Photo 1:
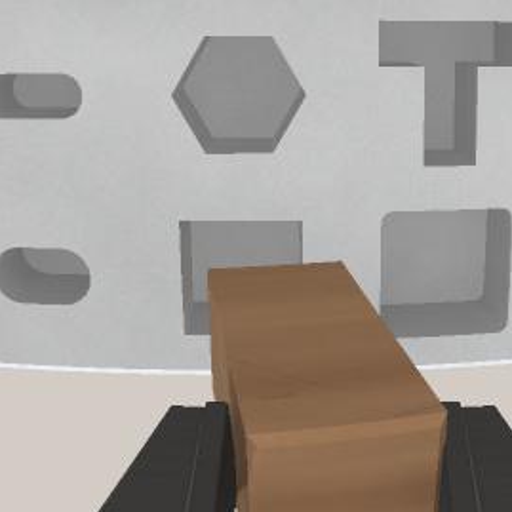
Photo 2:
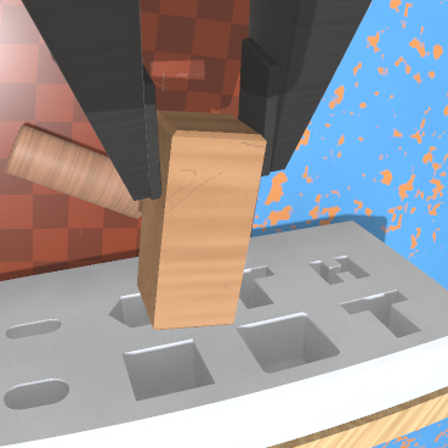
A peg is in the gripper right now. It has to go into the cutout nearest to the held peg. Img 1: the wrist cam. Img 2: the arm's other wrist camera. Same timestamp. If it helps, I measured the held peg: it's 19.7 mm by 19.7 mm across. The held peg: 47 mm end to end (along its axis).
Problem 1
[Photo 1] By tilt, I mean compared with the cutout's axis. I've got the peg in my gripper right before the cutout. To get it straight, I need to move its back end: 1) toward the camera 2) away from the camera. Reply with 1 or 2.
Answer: 1
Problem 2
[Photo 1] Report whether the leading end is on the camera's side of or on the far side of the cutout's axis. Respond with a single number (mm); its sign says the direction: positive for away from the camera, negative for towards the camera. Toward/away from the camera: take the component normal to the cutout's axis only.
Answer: 0.5
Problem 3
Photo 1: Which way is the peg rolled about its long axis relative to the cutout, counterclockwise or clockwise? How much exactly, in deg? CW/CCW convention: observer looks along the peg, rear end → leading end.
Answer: 0°
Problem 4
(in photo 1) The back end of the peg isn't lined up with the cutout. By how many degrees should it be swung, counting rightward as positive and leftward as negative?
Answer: -9°
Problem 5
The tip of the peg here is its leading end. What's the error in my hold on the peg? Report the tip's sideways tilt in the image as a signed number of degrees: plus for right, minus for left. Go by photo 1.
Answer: -9°
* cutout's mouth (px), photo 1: [241, 279]
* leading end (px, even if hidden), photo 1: [274, 323]
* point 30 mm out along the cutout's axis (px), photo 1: [234, 348]
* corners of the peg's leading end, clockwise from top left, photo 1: [214, 272], [332, 265], [331, 370], [218, 379]
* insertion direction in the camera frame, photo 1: [-0.07, -0.09, 0.99]
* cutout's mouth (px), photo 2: [166, 367]
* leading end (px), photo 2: [183, 306]
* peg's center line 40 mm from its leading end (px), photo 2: [202, 150]
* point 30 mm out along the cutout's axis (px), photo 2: [156, 269]
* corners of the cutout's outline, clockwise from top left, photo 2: [121, 353], [192, 338], [215, 383], [136, 401]
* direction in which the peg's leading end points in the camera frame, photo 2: [-0.12, 0.87, 0.48]
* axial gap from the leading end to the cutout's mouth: 18.8 mm
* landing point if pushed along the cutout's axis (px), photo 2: [187, 365]
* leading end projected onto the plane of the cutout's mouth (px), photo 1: [274, 284]
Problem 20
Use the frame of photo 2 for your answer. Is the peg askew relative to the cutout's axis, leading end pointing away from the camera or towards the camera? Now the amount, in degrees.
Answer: away, 1°
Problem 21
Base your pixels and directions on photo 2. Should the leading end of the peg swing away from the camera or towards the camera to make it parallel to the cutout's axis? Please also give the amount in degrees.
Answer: towards, 1°
